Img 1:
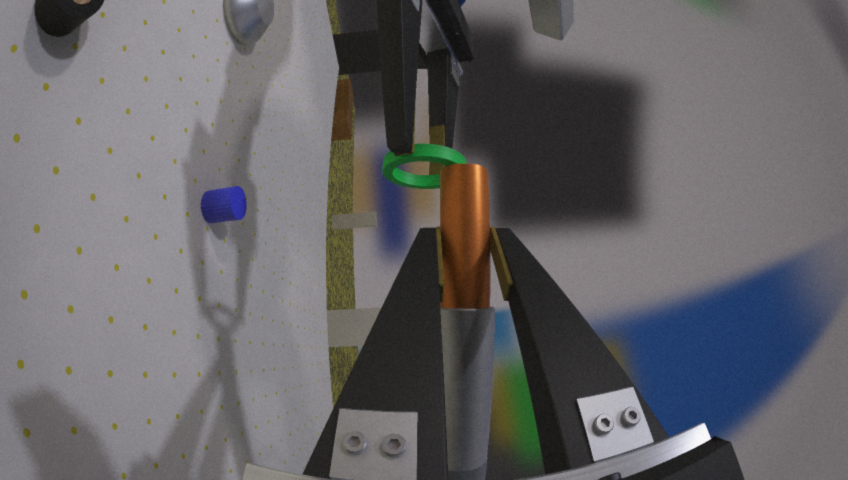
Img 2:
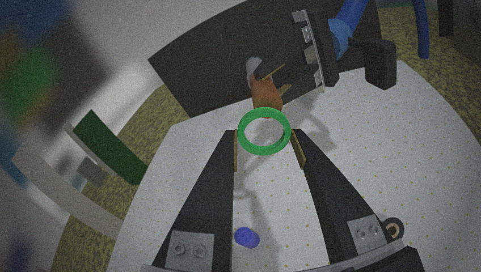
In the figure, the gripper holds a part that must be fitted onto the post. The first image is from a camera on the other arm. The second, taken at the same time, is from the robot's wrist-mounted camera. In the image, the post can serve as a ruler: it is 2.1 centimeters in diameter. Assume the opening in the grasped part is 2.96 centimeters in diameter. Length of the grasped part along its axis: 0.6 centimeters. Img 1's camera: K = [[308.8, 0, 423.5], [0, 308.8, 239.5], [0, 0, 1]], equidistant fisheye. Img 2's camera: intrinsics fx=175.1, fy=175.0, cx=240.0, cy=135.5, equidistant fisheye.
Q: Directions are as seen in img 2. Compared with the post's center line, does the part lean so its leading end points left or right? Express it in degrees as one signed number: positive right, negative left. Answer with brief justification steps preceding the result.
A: Leading end at (263, 130)
10 mm back along its center line: (264, 138)
If it were straight, that would be at (265, 138)
The difference has a component of 0.5 px left
At about 1.43 px/mm, that's 0.5 / 1.43 = 0.3 mm
Its rear end leans asin(0.3 / 10) = 2° that way, so its leading end points right
So: 2
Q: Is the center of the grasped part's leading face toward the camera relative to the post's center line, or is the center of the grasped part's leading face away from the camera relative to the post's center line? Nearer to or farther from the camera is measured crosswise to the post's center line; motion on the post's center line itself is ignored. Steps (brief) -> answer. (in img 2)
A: Img 2: leading end at (263, 130), post at (268, 105)
Img 1: leading end at (424, 174), post at (464, 172)
Let g be the gap along the axis, d the offset away from img 2's camera, and s the offset to the right in img 2
s ≈ -7.3 mm
In img 2 it looks 16.8 mm out along the axis: 0.44 g + 0.9 d + 0.06 s = 16.8
In img 1 it looks -0.6 mm out along the axis: 0.93 g + 0.01 d + 0.36 s = -0.6
Solving: g = 2.0 mm, d = 18.2 mm
So: away
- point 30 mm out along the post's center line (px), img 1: (462, 114)
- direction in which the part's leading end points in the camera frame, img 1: [-0.03, 0.98, -0.19]
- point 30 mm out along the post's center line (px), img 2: (275, 128)
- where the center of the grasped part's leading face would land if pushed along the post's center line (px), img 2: (263, 129)
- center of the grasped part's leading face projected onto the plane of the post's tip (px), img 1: (424, 178)
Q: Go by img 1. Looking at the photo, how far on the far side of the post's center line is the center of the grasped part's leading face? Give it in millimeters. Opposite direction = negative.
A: 8.1
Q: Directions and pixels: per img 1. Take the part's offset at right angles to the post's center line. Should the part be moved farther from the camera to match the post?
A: No
